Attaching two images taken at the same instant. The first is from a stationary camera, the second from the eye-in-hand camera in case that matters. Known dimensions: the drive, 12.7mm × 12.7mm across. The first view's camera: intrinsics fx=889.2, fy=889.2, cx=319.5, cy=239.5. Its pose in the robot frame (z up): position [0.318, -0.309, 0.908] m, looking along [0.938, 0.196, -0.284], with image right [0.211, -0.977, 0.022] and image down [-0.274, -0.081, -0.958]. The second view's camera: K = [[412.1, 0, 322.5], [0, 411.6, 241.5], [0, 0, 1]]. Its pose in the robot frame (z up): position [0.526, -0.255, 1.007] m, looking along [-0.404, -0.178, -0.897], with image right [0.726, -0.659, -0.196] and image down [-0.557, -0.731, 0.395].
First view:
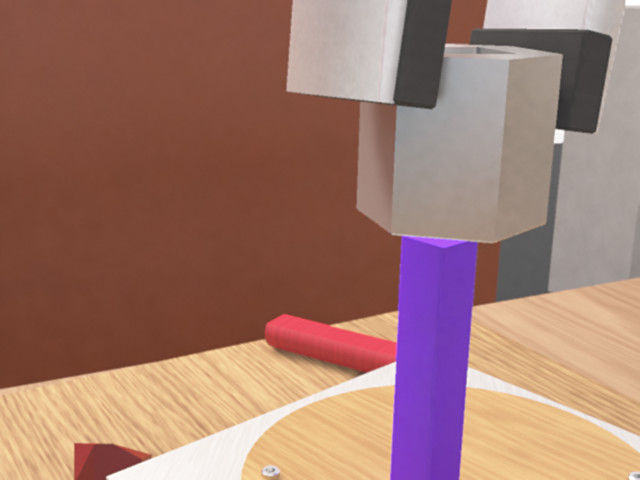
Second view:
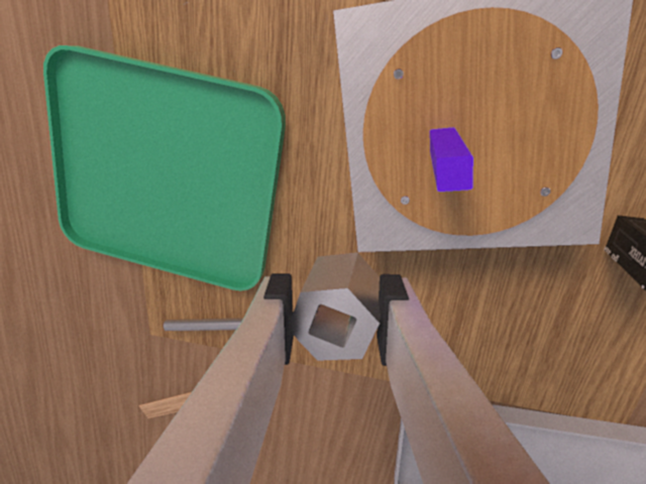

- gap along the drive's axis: 19.1 mm
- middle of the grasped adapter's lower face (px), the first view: [449, 217]
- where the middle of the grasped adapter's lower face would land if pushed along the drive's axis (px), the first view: [442, 326]
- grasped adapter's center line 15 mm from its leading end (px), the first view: [455, 125]

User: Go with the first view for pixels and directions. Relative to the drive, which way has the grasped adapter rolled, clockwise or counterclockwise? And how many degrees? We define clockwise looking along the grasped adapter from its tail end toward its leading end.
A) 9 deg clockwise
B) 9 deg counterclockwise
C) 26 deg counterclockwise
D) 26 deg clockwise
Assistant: D

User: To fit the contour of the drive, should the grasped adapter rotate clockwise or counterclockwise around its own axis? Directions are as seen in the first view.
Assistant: counterclockwise
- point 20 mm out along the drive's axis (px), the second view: [460, 189]

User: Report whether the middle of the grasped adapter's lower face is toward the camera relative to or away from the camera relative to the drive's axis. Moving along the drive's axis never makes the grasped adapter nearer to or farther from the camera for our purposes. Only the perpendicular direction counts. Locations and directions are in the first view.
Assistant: toward
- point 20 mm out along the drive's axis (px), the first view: [445, 149]
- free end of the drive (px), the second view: [454, 173]
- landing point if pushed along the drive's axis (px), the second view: [351, 263]

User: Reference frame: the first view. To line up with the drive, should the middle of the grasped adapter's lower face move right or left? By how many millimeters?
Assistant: left, 1.5 mm

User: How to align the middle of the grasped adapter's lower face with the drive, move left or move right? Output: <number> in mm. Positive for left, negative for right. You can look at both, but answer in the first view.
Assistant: 1.5
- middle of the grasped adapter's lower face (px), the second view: [344, 285]
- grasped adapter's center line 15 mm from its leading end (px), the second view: [337, 306]
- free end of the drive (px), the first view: [439, 236]
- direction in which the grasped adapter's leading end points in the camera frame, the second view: [0.20, -0.40, 0.90]

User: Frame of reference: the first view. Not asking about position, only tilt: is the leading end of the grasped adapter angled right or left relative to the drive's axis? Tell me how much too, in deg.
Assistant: 0 deg
